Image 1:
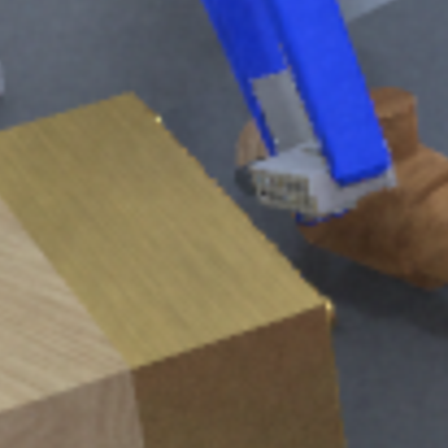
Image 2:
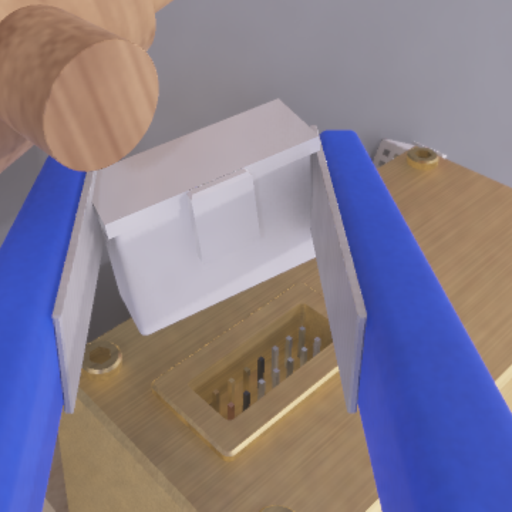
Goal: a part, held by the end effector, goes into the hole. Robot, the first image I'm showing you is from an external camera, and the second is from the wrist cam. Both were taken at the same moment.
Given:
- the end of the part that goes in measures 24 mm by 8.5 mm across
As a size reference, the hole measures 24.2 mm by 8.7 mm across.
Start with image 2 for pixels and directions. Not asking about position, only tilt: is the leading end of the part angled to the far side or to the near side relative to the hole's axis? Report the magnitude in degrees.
Far side, 7°
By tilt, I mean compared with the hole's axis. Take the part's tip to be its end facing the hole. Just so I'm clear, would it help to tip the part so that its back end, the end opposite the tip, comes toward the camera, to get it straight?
No
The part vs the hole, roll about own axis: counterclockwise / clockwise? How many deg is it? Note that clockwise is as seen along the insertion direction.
Clockwise, 17°
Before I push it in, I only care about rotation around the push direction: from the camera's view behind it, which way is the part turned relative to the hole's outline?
Clockwise
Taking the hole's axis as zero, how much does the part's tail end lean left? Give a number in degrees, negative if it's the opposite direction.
7
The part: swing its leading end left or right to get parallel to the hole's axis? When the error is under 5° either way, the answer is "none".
Left
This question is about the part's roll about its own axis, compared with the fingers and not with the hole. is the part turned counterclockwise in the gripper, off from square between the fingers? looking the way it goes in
yes
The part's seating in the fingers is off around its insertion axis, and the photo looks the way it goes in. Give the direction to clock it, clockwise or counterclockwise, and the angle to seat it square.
clockwise, 25°
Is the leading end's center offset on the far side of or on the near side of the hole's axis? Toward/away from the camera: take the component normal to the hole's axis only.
Near side
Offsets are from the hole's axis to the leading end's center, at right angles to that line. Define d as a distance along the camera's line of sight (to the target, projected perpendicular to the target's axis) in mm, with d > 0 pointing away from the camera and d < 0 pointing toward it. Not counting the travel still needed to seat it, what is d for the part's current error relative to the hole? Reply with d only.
-8
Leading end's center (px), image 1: [282, 191]
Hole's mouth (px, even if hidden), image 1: [203, 247]
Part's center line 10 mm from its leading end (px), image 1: [324, 173]
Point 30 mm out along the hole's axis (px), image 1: [343, 202]
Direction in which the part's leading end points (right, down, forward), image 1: [-0.79, 0.36, -0.49]
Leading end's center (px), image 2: [219, 273]
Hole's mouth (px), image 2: [268, 356]
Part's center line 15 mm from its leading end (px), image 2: [203, 180]
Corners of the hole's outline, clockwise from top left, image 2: [185, 383], [302, 301], [346, 331], [229, 422]
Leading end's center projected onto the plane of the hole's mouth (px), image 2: [219, 397]
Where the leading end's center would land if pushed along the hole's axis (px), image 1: [183, 223]
